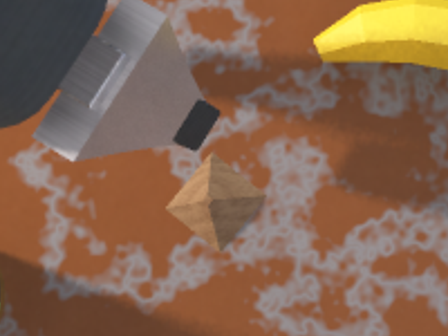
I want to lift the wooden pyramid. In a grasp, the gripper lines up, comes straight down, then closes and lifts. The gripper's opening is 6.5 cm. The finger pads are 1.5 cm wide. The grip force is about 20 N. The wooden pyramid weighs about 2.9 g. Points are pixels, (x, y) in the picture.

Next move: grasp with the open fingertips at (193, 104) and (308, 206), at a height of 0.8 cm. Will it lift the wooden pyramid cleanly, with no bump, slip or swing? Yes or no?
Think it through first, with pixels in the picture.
Way in: clear.
Between the pads: nothing. They close 0.9 cm to the side of it.
Answer: No
